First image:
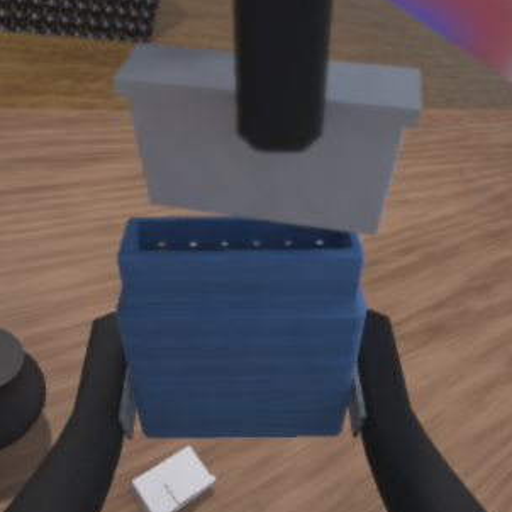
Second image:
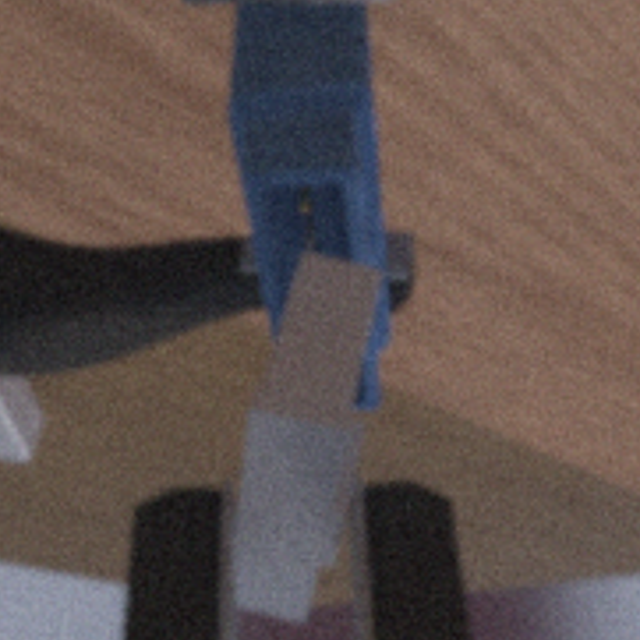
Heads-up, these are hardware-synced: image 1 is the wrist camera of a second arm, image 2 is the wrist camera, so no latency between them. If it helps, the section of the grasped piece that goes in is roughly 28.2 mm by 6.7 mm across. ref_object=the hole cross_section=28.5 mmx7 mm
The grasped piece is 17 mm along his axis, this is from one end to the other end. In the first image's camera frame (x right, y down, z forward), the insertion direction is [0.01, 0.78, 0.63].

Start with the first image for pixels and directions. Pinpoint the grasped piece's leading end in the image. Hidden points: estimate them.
(264, 202)

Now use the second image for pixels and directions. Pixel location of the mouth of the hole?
(318, 308)

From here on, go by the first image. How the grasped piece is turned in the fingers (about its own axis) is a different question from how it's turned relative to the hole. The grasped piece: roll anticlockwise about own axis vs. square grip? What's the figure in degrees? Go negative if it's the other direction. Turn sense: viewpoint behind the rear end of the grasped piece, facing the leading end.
-6

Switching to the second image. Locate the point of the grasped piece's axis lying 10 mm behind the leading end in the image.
(299, 457)

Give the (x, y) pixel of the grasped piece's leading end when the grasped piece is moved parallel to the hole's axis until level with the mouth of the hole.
(322, 330)

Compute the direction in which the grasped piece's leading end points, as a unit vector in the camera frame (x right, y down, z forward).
[0.22, -0.76, 0.61]

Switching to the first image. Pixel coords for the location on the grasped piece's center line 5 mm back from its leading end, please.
(264, 171)

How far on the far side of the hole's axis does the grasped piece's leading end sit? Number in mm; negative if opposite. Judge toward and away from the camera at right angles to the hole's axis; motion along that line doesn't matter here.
+0.1

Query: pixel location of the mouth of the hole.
(240, 234)

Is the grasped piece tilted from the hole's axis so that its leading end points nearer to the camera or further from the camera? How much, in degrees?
11° further

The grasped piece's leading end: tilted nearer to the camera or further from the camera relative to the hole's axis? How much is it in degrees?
11° further

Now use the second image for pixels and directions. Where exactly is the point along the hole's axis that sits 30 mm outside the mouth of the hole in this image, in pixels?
(320, 601)

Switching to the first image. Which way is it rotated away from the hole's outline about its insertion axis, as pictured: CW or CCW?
CW

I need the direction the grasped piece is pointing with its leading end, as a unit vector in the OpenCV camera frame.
[0.02, 0.64, 0.77]

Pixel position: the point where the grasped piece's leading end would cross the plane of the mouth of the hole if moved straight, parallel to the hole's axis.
(263, 233)

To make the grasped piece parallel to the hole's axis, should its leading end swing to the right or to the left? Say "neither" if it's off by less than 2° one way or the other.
neither

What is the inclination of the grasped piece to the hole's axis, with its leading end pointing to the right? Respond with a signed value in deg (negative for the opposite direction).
0

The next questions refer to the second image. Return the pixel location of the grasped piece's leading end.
(322, 369)

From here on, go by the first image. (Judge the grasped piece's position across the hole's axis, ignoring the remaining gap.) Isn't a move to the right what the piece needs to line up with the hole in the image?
No

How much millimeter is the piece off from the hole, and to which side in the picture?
3.0 mm to the right

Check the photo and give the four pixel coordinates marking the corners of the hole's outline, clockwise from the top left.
(135, 220), (345, 218), (354, 249), (127, 251)
